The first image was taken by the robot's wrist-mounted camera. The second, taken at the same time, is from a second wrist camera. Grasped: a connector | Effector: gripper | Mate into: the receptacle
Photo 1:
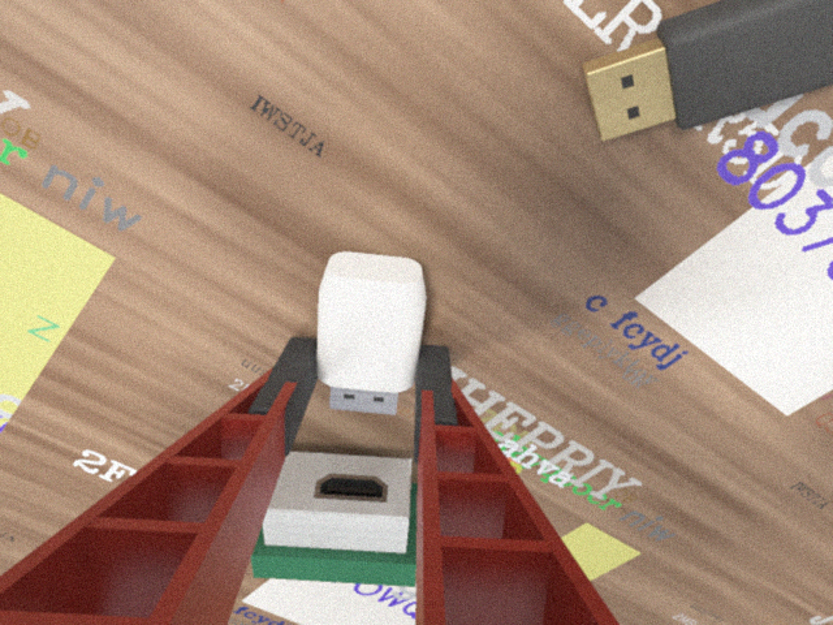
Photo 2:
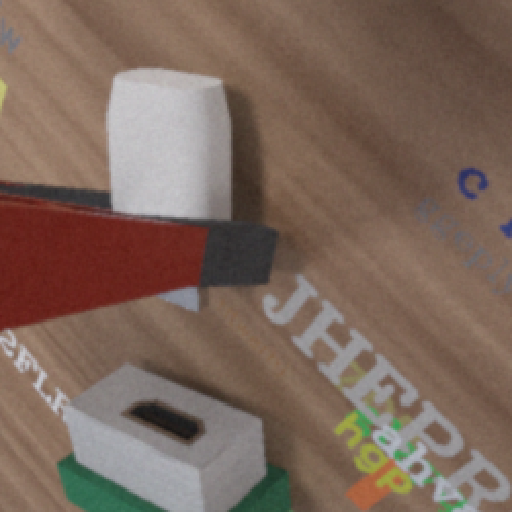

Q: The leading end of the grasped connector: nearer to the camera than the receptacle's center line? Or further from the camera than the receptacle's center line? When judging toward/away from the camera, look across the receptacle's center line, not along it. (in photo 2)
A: further
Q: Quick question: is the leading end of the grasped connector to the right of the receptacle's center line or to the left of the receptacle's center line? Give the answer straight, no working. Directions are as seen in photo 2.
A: right
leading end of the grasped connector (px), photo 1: (363, 405)
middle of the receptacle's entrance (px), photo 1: (351, 487)
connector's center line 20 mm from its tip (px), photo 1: (369, 332)
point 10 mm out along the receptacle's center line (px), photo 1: (352, 459)
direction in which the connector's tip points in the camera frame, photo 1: [-0.11, 0.79, 0.60]
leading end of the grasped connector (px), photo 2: (174, 295)
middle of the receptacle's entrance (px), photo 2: (166, 419)
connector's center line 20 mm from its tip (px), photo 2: (169, 178)
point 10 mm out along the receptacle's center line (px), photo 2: (158, 372)
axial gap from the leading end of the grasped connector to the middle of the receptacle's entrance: 23.5 mm
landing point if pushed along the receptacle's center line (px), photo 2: (189, 411)
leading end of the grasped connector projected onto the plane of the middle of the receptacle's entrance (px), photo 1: (361, 473)
